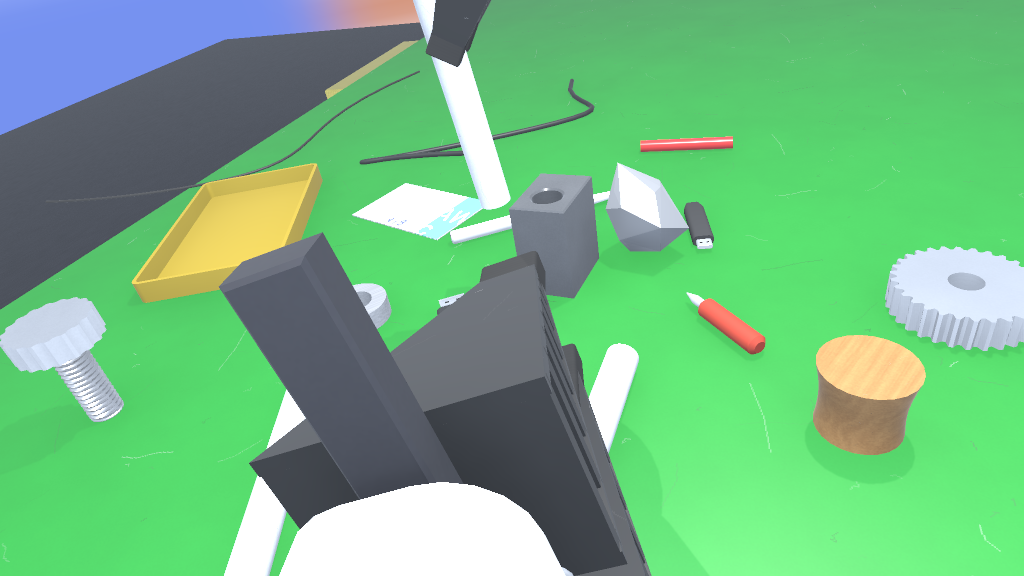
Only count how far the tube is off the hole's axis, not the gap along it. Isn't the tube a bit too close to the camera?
Yes
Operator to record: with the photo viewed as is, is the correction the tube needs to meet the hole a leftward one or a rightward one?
Rightward
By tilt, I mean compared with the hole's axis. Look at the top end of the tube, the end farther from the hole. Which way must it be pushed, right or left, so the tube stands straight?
Right
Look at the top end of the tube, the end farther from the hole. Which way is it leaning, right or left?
Left
